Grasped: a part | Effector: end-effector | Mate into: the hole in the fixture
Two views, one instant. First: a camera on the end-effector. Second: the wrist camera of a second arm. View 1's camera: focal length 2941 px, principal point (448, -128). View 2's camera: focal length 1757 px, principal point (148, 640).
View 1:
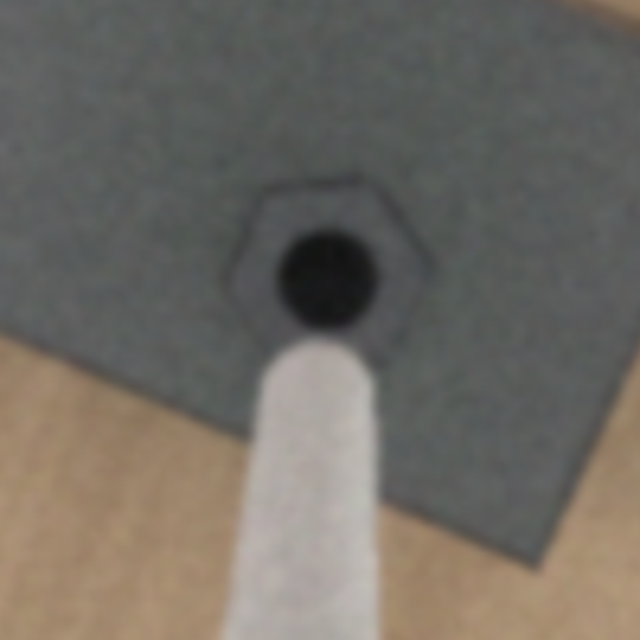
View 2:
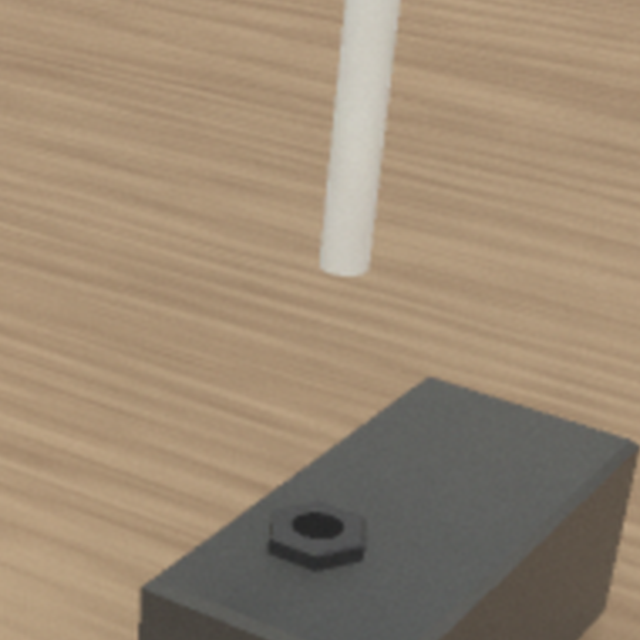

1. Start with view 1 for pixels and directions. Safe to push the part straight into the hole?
Yes. It's lined up and straight, so push it straight in.
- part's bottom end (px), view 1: (316, 398)
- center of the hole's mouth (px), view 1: (327, 279)
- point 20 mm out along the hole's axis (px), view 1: (325, 337)
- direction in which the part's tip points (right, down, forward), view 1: [-0.03, -0.03, 1.00]
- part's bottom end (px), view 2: (344, 266)
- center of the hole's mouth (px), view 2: (317, 525)
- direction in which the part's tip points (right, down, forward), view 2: [-0.04, 0.83, 0.56]
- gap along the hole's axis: 37 mm
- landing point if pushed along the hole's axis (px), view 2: (317, 524)
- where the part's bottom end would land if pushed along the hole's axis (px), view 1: (322, 280)
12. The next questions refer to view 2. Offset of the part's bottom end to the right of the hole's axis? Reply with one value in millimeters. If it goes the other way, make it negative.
0
